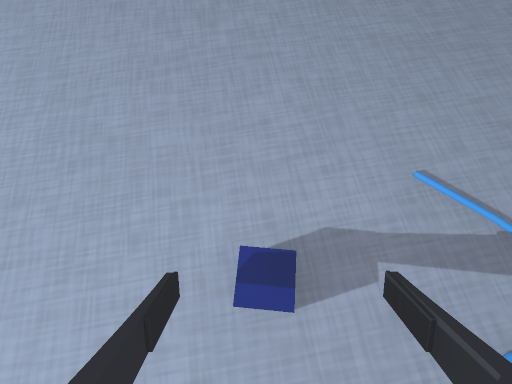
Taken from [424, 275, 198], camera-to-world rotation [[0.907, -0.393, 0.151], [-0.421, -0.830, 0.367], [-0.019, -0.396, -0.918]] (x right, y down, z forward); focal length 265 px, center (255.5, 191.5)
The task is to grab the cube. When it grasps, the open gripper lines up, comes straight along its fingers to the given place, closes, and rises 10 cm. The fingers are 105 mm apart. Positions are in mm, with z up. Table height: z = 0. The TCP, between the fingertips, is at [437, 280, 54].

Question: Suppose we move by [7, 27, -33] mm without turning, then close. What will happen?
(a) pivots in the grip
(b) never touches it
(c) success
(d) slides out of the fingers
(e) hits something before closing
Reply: c

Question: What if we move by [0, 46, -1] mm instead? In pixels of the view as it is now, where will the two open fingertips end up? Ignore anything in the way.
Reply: [154, 208] and [335, 206]

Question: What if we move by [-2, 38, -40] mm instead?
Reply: [175, 238] and [324, 237]
